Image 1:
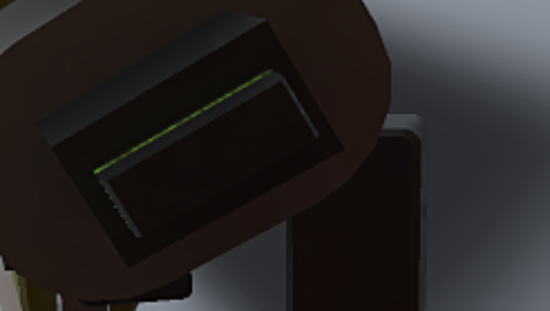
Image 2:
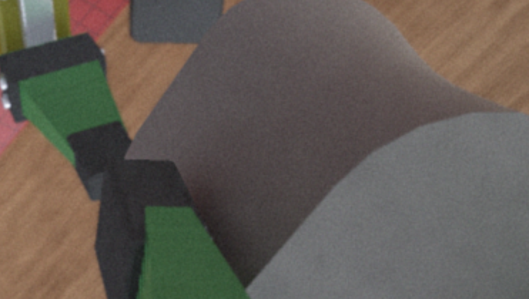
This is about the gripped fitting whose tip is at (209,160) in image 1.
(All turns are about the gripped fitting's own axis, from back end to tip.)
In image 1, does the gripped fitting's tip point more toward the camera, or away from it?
Toward
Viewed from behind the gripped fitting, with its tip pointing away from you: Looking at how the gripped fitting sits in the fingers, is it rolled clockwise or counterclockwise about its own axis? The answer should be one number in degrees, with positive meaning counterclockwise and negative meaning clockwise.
-25.8
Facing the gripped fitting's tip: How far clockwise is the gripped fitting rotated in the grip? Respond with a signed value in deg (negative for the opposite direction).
-25.8
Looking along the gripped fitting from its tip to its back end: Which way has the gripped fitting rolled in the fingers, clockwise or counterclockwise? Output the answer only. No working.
Counterclockwise
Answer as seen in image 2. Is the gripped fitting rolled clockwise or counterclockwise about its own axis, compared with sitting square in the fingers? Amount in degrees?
25.8° clockwise
